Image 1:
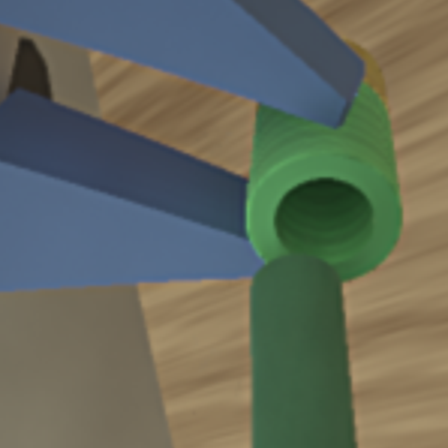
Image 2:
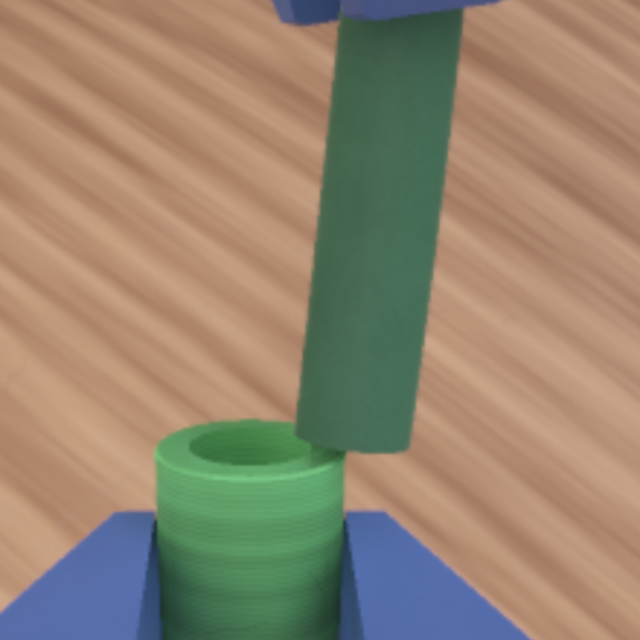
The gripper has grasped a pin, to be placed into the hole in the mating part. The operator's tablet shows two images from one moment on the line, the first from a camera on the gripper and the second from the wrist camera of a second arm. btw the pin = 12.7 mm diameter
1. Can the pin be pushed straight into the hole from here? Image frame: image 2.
No. Swing the pin's back end 5° left and 5° toward the camera, pivoting on its tip. Move the pin 11.0 mm left. Then push it straight in.
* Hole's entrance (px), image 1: (324, 221)
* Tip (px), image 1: (296, 290)
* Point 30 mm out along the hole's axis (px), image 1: (327, 357)
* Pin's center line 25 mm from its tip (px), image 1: (303, 423)
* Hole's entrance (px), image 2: (250, 445)
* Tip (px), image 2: (352, 438)
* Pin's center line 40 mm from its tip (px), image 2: (395, 67)
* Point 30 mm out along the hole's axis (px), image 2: (250, 166)
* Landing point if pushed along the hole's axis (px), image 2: (351, 446)
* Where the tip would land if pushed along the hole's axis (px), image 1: (296, 286)

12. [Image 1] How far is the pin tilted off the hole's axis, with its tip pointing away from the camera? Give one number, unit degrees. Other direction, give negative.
-7

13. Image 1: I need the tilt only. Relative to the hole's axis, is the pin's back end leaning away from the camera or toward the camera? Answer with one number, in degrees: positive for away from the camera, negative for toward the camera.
7
